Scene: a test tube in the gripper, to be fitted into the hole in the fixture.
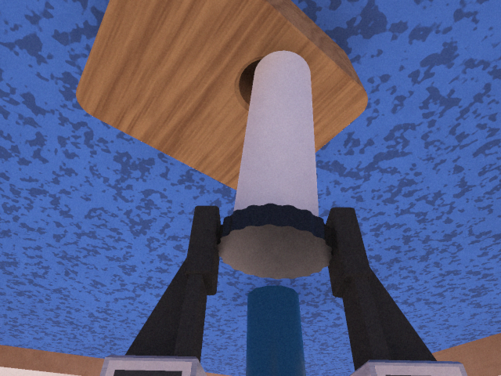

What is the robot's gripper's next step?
Swing the test tube's rear end 6 deg right and 4 deg toward the camera, pivoting on its tip. Move the test tube 7.5 mm left and 5.5 mm away from the camera. Then slide it straight in.

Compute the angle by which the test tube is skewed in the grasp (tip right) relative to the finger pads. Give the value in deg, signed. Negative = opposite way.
+4
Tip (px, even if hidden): [282, 77]
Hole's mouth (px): [266, 87]
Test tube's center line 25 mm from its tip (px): [280, 113]
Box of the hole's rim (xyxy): [238, 60, 293, 111]
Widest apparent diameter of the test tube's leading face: 50 px
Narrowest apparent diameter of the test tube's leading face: 46 px
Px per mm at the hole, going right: 2.2
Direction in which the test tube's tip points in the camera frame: [0.09, -0.78, 0.61]
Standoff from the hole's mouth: 3.0 mm
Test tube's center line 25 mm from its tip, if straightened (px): [286, 108]
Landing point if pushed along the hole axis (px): [281, 73]
